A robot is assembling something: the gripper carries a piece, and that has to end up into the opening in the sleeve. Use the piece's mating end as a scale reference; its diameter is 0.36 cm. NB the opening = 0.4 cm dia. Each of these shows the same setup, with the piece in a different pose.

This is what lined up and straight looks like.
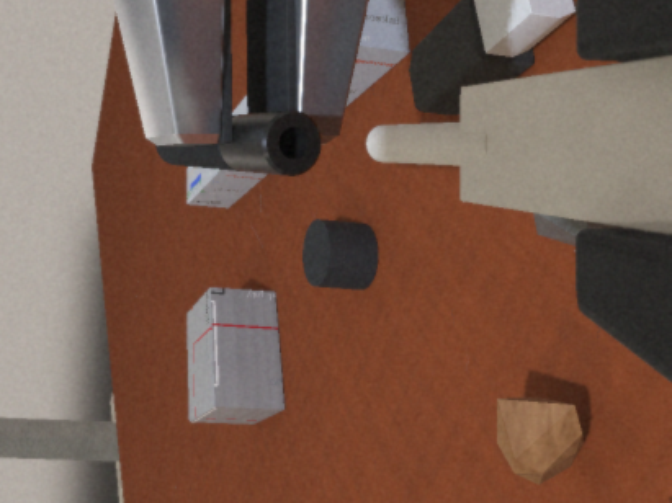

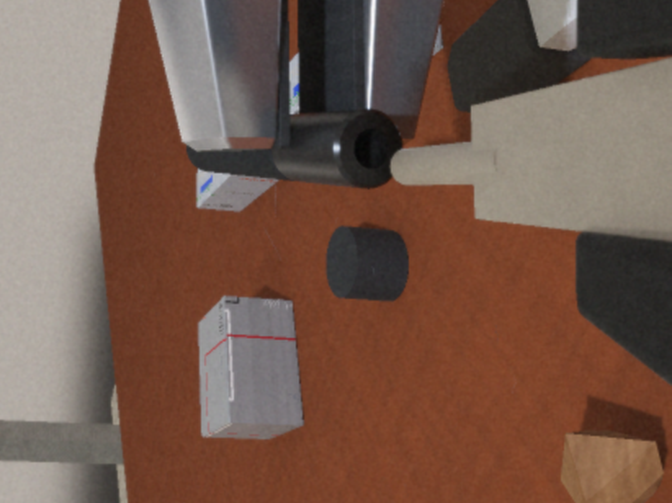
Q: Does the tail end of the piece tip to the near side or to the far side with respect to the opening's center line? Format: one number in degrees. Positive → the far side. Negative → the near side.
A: -6

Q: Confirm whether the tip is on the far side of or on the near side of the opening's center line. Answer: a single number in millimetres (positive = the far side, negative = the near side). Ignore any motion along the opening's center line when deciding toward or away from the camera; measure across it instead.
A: 3.1

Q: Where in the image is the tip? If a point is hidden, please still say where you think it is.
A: (406, 166)

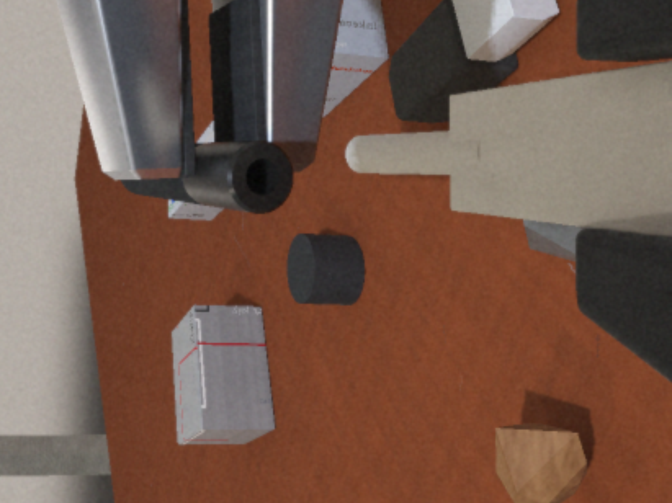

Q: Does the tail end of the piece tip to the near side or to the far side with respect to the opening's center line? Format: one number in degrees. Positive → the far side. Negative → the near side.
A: 5

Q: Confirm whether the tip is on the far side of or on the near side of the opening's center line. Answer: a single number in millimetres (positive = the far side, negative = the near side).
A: 5.0

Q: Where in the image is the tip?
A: (360, 154)

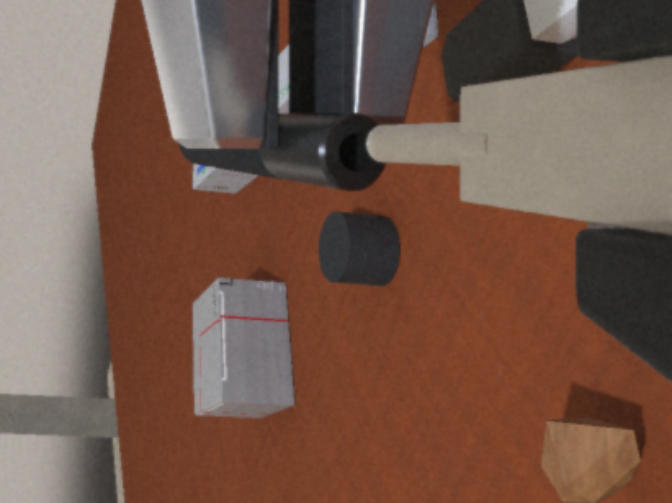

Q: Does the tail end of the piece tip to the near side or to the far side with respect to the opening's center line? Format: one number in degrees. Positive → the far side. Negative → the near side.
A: 0

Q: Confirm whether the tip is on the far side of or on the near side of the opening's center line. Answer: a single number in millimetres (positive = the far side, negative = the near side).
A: 0.9

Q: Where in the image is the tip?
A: (381, 143)

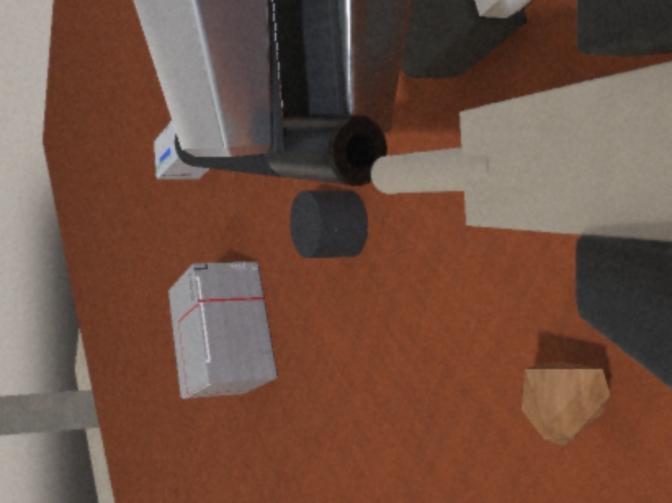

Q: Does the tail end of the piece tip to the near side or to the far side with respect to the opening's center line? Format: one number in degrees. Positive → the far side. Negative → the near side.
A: -6

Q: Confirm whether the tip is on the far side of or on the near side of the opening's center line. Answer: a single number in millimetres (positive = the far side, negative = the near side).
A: -3.9

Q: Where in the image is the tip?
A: (386, 174)

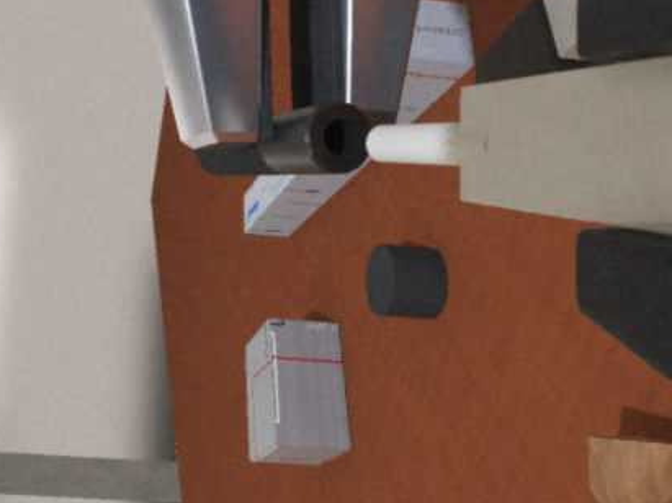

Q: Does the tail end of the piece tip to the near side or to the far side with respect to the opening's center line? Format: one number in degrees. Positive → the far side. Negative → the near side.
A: 4

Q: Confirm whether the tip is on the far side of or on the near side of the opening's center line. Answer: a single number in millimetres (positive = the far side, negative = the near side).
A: 0.2

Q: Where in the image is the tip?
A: (381, 143)

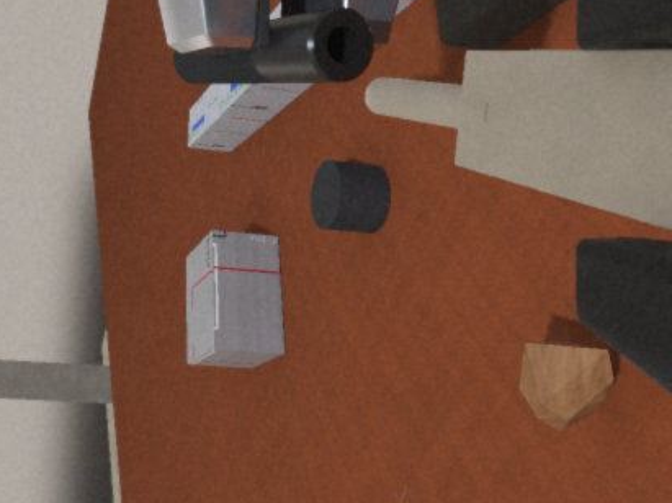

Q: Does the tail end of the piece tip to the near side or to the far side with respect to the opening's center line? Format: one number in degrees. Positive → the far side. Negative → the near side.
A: 0

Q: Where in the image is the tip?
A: (380, 95)

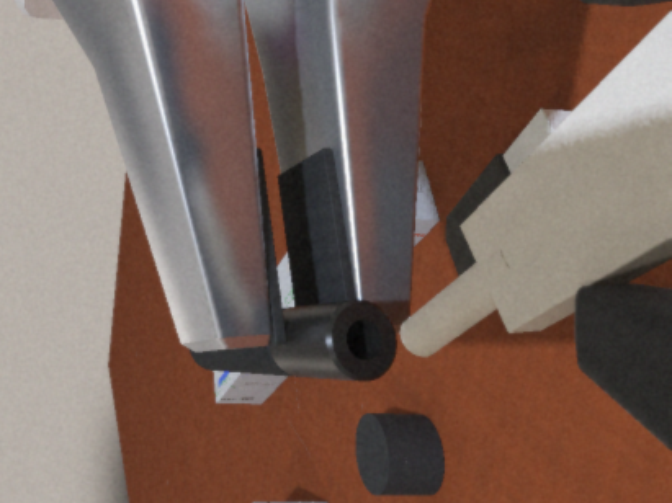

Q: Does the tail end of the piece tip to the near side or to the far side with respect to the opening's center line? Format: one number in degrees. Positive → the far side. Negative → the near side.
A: -2

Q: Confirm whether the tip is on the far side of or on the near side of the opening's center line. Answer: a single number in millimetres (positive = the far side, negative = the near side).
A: 1.3

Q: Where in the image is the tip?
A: (417, 338)
